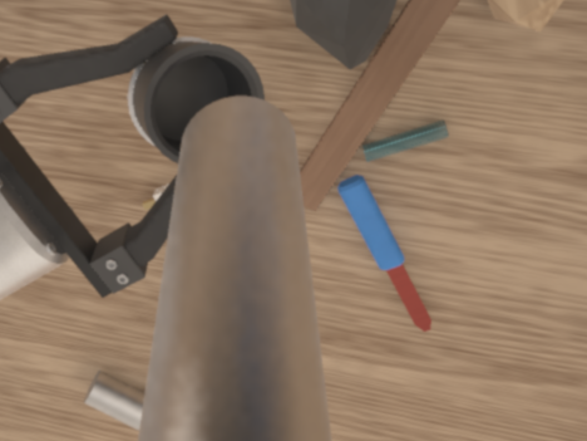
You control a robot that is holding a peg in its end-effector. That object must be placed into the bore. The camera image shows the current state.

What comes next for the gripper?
Tilt the peg's back end 12.4 degrees to the right and 20.3 degrees toward the top of the picture, pivoting on its tip. Move the peg 2.0 mm to the left and 6.6 mm toward the top of the picture. Then guide it straight in.
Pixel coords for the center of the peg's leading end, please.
(237, 148)
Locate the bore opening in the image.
(204, 108)
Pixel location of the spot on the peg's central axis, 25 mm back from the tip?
(236, 202)
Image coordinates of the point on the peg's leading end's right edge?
(294, 154)
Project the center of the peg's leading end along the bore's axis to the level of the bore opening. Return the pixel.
(209, 129)
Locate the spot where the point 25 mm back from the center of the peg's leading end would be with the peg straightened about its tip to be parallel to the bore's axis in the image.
(265, 167)
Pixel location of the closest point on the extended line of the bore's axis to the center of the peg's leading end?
(232, 123)
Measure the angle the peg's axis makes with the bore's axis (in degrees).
24.1
